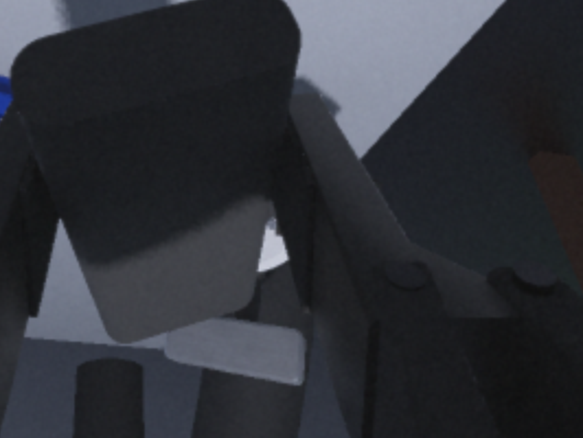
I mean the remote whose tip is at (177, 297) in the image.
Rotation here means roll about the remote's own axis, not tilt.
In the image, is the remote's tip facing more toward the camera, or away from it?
away
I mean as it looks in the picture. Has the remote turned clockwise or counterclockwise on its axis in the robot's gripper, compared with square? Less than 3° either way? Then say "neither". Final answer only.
counterclockwise
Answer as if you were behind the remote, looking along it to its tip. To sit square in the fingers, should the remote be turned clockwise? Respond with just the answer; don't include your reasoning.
yes
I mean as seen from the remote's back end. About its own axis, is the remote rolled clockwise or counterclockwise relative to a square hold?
counterclockwise
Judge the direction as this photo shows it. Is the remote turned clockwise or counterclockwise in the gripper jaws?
counterclockwise
